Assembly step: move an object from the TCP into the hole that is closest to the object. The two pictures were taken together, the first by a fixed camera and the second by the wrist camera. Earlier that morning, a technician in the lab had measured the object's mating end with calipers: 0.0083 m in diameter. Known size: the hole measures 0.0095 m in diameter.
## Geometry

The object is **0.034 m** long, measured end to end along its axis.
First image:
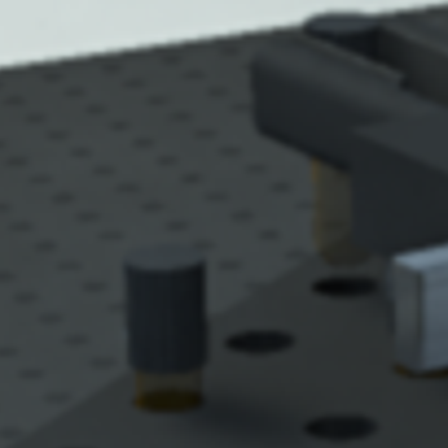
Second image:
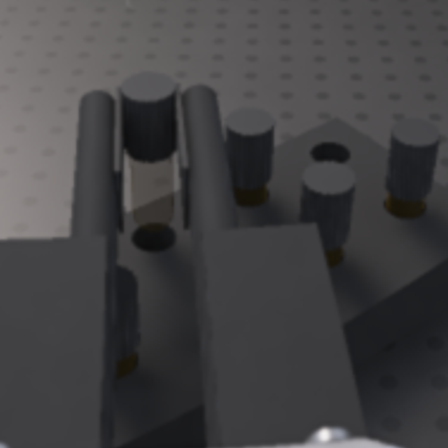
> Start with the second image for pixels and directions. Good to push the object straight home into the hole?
Yes. It's lined up and straight, so slide it straight in.
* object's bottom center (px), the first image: (345, 266)
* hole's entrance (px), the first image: (346, 286)
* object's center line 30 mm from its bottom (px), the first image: (341, 52)
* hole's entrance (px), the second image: (154, 237)
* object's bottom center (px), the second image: (153, 226)
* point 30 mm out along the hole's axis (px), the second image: (149, 117)
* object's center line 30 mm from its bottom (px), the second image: (149, 105)
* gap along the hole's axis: 2.9 mm
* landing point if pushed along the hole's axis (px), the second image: (154, 237)
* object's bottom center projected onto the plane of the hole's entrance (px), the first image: (346, 286)
